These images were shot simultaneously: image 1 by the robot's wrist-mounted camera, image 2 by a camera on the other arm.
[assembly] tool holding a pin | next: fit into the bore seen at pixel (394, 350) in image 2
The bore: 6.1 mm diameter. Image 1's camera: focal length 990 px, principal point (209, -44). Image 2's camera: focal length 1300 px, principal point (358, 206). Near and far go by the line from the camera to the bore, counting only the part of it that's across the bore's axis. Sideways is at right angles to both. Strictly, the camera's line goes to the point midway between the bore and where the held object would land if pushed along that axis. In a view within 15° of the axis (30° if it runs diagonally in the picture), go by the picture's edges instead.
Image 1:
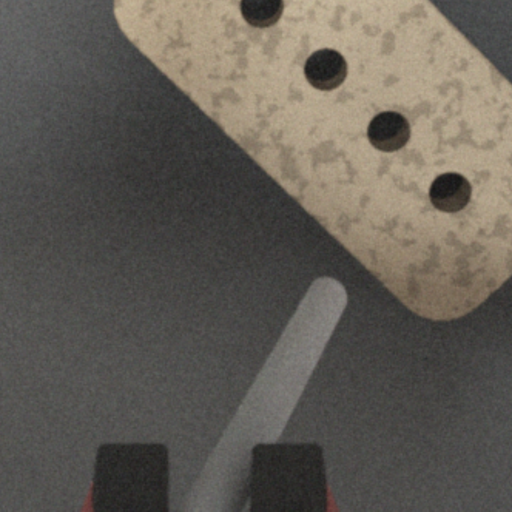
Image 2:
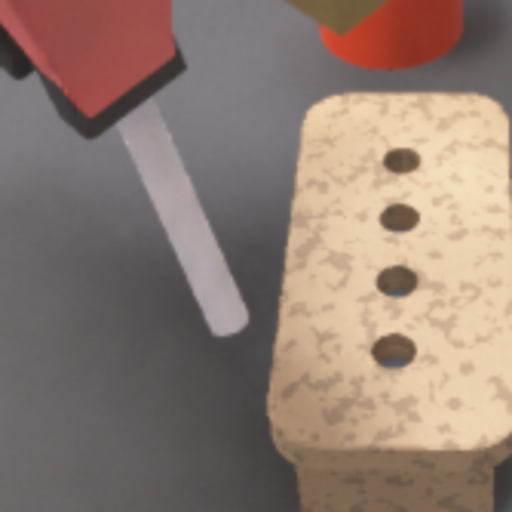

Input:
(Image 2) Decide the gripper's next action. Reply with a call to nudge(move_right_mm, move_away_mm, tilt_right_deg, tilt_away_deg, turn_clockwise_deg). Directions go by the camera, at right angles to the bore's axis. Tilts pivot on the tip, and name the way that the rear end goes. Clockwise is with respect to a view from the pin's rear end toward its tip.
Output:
nudge(21.3, -5.9, 14, -17, 0)
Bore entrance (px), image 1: (450, 192)
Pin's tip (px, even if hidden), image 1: (329, 293)
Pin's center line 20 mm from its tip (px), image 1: (286, 371)
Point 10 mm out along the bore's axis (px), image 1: (468, 221)
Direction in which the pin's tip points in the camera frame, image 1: [0.37, -0.16, 0.92]
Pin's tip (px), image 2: (231, 326)
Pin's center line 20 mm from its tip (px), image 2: (175, 201)
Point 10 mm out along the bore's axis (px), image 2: (391, 300)
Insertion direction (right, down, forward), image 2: [0.05, 0.72, 0.69]
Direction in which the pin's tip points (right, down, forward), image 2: [0.31, 0.84, 0.45]
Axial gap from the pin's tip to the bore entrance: 2.3 mm
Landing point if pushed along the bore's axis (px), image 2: (233, 337)
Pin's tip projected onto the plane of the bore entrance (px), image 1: (327, 286)

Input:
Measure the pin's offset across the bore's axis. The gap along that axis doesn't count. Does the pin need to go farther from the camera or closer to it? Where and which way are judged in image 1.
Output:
Closer to the camera, by 6.2 mm.

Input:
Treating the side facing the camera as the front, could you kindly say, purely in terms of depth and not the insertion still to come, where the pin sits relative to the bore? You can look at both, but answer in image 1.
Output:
Behind it
